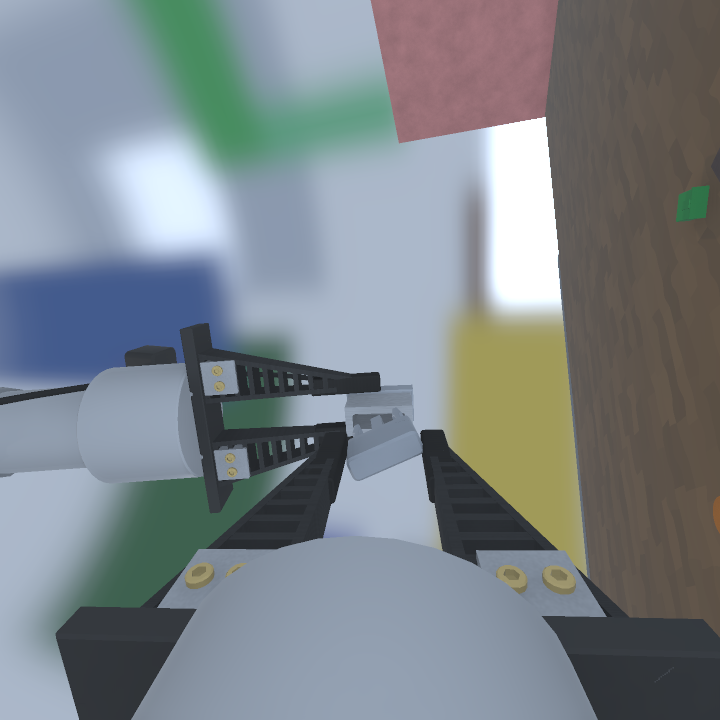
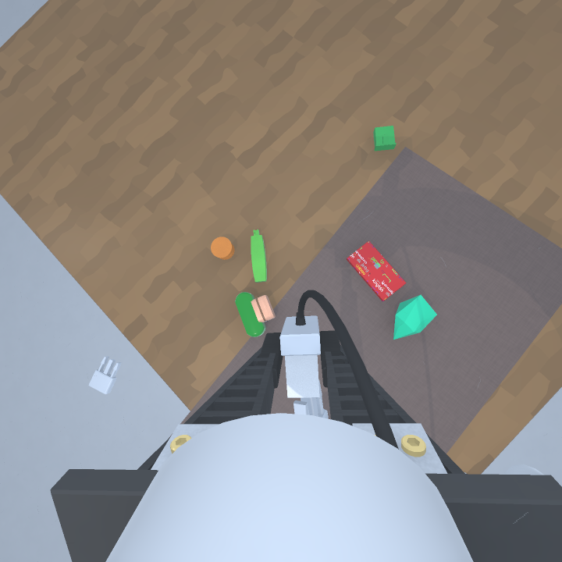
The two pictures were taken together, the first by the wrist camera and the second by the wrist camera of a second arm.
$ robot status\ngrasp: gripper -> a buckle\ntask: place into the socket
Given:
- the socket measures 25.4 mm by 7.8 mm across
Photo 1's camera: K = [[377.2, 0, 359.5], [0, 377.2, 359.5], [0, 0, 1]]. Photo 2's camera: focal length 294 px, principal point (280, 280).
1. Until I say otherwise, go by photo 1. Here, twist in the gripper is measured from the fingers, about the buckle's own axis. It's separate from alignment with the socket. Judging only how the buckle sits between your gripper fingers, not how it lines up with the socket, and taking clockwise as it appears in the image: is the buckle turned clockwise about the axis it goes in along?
No

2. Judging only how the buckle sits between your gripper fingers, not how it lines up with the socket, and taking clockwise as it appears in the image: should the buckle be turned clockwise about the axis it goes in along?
Yes

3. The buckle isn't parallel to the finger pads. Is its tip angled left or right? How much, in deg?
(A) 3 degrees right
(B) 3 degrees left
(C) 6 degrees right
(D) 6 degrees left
D

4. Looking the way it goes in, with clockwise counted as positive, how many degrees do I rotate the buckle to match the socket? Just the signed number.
+21

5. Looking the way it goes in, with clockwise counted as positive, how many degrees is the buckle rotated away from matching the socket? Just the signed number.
-21

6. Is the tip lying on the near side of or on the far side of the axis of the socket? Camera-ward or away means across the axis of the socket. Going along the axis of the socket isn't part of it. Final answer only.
near side

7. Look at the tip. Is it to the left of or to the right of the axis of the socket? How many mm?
0 mm

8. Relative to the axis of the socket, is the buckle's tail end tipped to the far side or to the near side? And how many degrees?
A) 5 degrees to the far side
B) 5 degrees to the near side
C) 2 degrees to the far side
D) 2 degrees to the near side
B

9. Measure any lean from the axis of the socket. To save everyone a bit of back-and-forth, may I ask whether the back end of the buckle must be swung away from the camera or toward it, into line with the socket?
Away
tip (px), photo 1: (377, 422)
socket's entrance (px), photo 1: (378, 421)
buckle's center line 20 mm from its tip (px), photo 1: (381, 437)
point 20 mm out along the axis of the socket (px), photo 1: (377, 438)
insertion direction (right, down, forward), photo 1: [0.08, -0.22, 0.97]
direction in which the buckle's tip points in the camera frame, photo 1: [-0.02, -0.13, 0.99]
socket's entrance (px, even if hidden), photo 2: (304, 381)
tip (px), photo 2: (307, 391)
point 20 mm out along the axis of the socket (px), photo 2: (306, 417)
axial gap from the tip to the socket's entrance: 5 mm
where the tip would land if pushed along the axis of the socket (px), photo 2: (306, 381)
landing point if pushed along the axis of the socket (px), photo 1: (378, 418)
